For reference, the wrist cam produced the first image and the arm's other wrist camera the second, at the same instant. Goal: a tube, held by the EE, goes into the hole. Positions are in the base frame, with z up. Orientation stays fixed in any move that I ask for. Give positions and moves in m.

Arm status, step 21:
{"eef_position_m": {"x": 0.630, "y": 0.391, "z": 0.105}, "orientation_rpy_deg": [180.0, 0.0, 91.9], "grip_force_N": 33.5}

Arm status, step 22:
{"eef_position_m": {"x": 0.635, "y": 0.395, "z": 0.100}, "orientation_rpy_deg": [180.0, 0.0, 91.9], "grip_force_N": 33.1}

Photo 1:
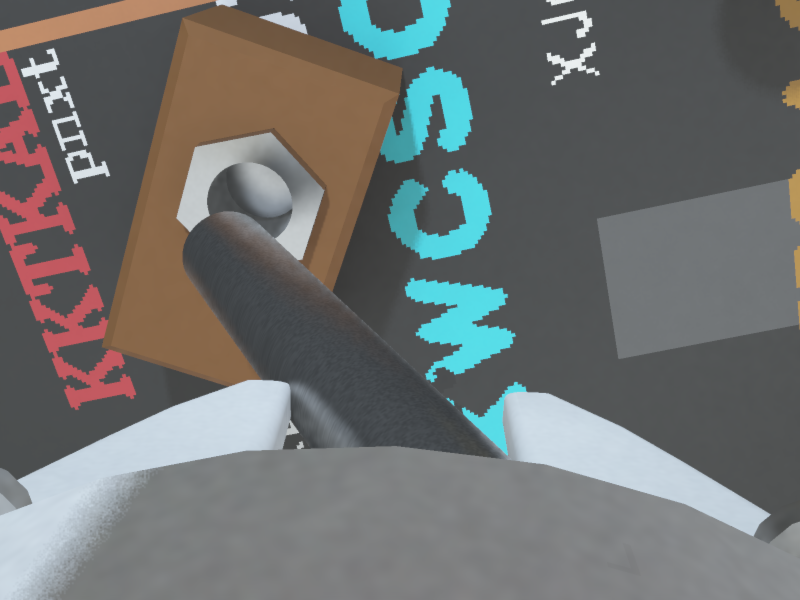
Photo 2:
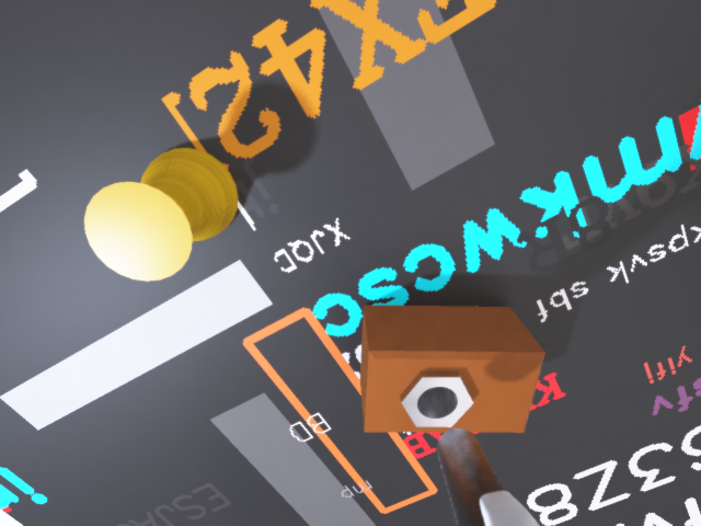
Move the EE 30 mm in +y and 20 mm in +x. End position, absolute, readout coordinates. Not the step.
{"x": 0.655, "y": 0.425, "z": 0.100}
